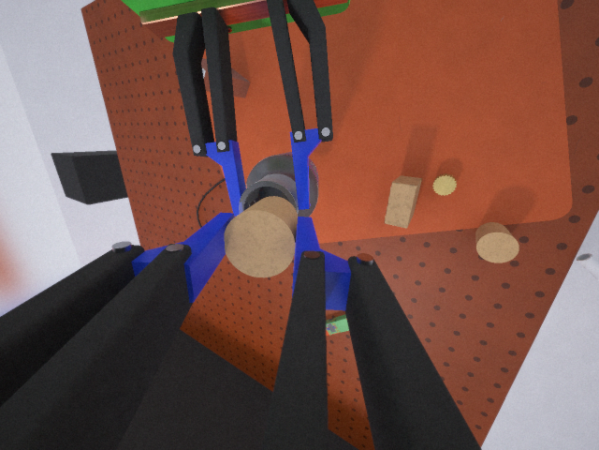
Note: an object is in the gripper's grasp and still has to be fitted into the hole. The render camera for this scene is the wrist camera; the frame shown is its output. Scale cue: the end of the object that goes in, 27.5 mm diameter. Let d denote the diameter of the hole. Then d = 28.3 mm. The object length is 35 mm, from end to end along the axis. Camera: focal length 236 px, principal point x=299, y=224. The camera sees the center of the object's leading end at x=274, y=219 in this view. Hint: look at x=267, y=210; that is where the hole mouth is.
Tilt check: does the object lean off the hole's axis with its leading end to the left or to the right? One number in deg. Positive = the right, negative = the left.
0.0
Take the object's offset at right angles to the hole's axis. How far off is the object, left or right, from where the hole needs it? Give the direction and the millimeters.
5.7 mm right
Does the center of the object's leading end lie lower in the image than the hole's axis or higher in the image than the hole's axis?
lower
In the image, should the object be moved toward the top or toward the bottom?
Top
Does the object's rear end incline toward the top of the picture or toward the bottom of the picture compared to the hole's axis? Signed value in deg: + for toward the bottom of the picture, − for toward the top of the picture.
0.1
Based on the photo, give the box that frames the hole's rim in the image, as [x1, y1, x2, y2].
[243, 186, 291, 233]
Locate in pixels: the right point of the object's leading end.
x=298, y=220
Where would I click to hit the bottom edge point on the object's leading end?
x=275, y=241
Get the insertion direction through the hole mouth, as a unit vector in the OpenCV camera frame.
[0.07, -0.31, 0.95]
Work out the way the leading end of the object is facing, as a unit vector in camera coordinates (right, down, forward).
[0.08, -0.31, 0.95]
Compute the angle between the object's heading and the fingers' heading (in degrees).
4.4
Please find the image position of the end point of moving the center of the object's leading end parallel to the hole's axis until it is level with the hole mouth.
x=277, y=214
